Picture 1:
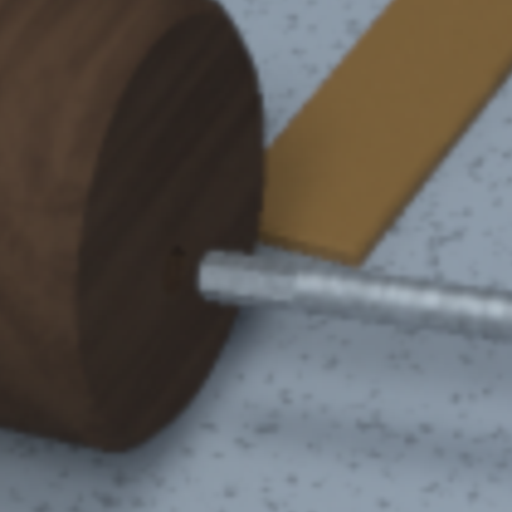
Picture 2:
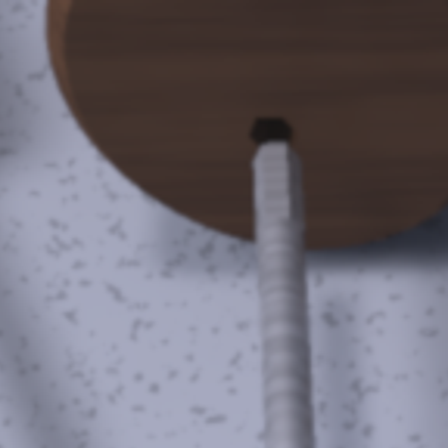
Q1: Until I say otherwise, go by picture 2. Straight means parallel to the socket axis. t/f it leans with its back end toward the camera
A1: true
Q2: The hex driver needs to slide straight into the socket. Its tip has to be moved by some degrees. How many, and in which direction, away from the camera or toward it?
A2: 2 degrees, toward the camera.
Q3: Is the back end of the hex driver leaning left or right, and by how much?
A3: Right, 5°
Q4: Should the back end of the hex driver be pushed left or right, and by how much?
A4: Left, 5°
